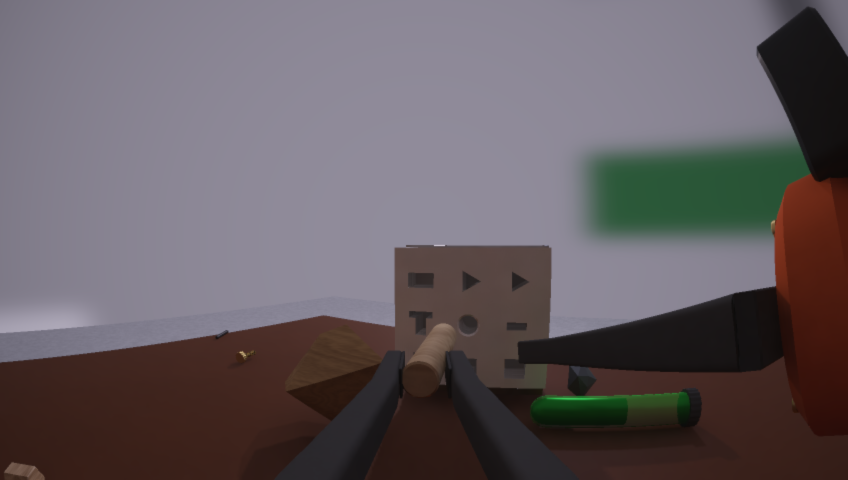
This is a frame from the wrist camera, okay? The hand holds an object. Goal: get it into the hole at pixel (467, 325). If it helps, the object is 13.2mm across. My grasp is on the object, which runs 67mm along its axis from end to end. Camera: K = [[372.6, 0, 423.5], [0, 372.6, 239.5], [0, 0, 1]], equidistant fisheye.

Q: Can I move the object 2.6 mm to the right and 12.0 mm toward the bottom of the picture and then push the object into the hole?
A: Not yet. Swing the object's rear end 4° to the left, pivoting on its tip. Then make that move, and push it straight in.
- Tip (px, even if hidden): (443,336)
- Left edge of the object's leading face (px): (432,335)
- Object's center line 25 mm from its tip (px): (436,348)
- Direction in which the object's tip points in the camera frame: [0.17, 0.03, 0.99]
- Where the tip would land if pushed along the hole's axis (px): (464,308)
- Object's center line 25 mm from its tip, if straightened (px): (433,349)
